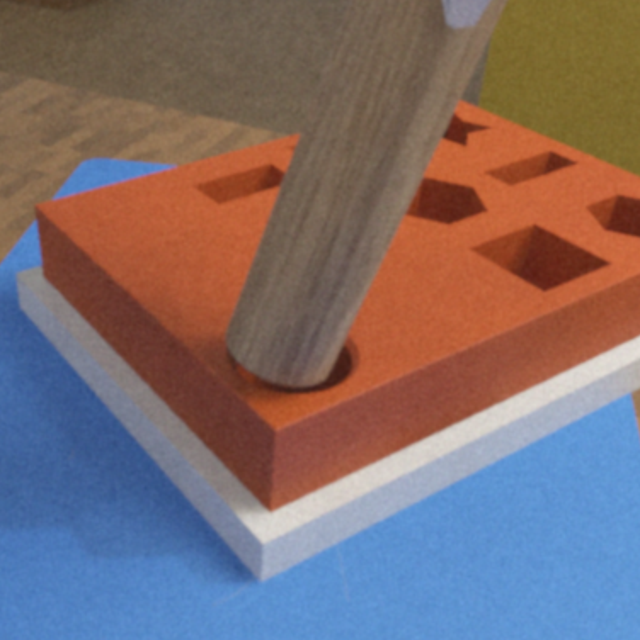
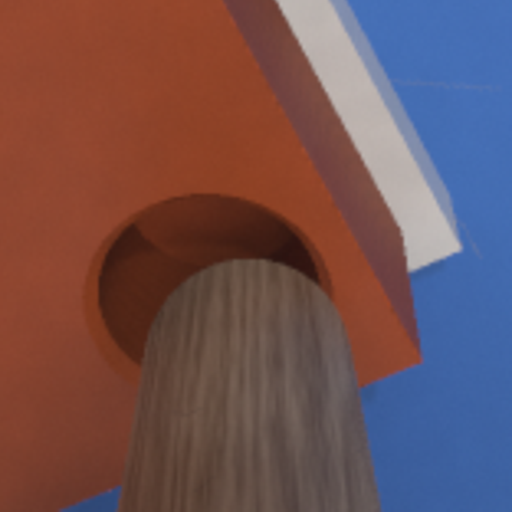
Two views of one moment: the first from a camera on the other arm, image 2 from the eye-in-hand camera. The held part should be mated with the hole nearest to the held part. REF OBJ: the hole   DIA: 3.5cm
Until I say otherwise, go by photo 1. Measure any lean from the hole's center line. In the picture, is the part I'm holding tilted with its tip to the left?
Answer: Yes

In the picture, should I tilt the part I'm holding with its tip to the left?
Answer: No

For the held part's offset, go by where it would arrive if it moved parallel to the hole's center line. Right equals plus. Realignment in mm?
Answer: 5 mm

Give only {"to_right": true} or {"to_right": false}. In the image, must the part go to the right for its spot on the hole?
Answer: {"to_right": true}

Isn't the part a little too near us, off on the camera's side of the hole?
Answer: Yes

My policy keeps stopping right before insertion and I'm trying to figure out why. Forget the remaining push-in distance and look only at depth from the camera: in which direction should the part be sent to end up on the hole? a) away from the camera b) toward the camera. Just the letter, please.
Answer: a

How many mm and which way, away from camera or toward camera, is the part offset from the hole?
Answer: 7 mm toward the camera.

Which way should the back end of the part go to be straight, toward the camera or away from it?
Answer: Toward the camera, by 2°.

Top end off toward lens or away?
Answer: away

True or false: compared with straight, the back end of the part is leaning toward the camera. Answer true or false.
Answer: false
